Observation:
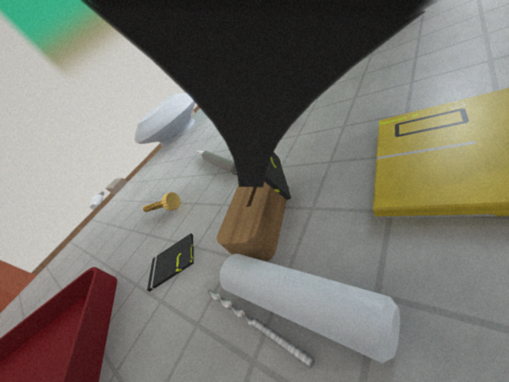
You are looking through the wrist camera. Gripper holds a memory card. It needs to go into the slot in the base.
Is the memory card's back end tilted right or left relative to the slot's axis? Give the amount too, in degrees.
Left, 11.2 degrees
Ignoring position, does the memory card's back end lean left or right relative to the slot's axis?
Left
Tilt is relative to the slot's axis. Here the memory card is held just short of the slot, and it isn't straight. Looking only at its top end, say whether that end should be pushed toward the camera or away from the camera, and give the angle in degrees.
Away from the camera, 11.4°
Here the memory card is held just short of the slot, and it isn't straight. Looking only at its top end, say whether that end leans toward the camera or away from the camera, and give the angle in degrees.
Toward the camera, 11.4°
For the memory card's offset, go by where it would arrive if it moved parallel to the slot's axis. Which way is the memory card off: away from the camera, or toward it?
toward
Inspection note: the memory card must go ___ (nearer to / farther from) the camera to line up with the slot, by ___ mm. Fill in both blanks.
Farther from, 13.1 mm
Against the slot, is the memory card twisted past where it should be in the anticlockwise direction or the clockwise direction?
anticlockwise
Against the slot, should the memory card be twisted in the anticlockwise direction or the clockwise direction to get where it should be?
clockwise
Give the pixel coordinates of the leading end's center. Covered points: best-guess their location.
(283, 177)
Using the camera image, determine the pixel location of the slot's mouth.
(254, 187)
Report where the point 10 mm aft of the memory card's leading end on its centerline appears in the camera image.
(271, 166)
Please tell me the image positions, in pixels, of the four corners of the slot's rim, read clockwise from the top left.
(258, 172), (262, 171), (250, 205), (246, 206)
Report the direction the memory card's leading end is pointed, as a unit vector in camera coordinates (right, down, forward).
[0.59, 0.42, 0.69]
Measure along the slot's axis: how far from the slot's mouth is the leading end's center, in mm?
4.4 mm
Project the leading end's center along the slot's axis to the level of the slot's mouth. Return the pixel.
(287, 184)
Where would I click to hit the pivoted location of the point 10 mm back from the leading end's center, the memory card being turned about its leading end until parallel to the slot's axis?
(273, 161)
